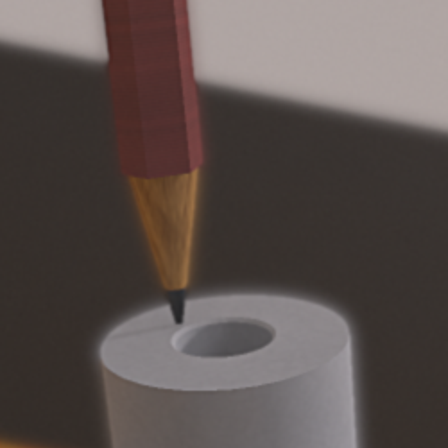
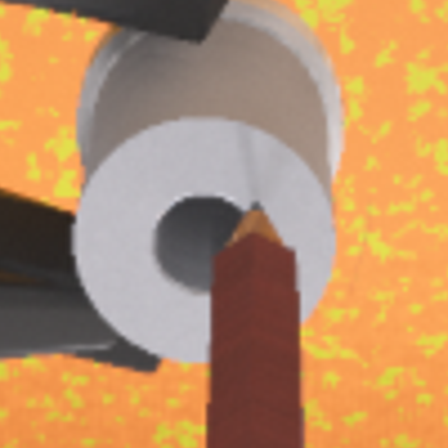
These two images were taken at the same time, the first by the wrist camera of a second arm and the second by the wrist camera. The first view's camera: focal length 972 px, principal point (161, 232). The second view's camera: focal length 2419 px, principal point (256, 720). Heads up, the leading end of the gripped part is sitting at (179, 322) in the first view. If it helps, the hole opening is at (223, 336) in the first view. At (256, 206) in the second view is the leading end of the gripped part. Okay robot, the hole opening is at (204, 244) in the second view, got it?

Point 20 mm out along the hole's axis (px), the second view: (200, 347)
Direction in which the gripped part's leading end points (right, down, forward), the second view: [0.00, -0.55, 0.83]
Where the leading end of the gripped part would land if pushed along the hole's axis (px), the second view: (256, 205)
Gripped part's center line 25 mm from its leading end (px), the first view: (149, 43)

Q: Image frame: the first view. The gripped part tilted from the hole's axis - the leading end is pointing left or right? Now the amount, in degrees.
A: 0.0°
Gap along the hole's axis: 0 mm
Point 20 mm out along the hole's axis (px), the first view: (201, 106)
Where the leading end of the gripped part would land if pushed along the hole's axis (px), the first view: (179, 324)
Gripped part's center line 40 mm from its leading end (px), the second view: (256, 427)

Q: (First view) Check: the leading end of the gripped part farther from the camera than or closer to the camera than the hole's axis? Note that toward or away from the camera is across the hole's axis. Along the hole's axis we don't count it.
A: Farther

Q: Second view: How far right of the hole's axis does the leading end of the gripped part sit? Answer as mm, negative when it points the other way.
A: 4

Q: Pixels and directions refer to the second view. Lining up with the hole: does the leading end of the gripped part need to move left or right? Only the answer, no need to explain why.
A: Left
